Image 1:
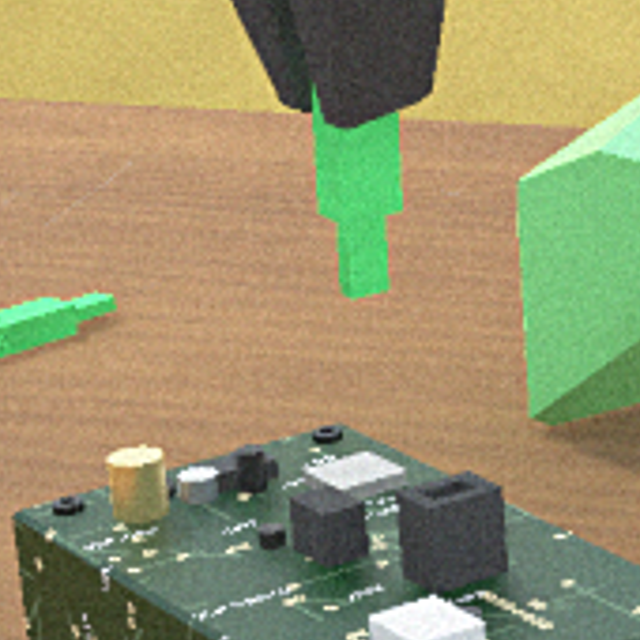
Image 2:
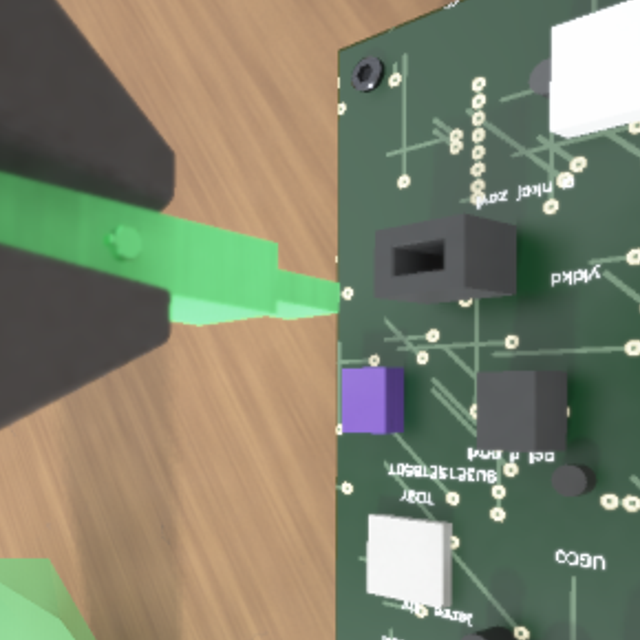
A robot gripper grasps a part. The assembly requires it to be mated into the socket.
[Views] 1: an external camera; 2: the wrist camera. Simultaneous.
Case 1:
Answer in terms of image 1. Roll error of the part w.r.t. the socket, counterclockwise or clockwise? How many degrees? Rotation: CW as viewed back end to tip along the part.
Counterclockwise, 1 degree

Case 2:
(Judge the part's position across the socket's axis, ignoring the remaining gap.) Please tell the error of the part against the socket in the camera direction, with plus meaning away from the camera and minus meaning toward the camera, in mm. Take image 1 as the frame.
+4 mm

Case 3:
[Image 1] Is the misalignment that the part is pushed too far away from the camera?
Yes

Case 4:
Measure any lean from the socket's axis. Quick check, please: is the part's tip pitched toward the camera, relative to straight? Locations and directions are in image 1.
No

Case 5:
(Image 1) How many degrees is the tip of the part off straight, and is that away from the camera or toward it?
3°, away from the camera

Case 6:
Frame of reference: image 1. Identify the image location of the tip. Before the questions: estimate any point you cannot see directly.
(364, 292)

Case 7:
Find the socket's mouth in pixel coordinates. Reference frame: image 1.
(448, 489)

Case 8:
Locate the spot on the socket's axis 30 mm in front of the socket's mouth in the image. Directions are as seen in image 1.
(430, 252)

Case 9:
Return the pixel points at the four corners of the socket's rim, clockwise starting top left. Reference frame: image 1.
(420, 492), (462, 479), (477, 486), (435, 499)

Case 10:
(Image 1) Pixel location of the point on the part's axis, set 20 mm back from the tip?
(356, 132)

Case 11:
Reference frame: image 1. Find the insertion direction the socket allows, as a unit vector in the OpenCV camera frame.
[0.03, 0.95, 0.31]

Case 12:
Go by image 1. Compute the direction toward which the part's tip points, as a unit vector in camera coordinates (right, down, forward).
[-0.01, 0.94, 0.35]

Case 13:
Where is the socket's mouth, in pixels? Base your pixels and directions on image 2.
(417, 257)

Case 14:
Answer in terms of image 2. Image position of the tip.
(314, 302)

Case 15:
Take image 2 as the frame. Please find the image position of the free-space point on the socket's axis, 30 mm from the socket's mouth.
(228, 225)

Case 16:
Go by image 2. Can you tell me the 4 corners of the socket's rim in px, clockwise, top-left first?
(392, 247), (443, 238), (443, 269), (392, 276)

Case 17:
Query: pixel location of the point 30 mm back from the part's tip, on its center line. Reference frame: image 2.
(34, 245)

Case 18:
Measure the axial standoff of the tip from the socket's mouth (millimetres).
25 mm

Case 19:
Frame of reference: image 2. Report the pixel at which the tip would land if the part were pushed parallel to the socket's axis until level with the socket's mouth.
(463, 317)

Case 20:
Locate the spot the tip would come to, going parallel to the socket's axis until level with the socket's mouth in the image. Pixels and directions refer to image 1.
(381, 485)

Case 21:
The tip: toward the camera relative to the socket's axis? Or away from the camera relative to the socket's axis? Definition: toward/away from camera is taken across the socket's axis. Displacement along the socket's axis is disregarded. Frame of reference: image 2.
Toward

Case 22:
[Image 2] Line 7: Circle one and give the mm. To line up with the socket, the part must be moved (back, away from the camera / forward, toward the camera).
Back, away from the camera, 7 mm
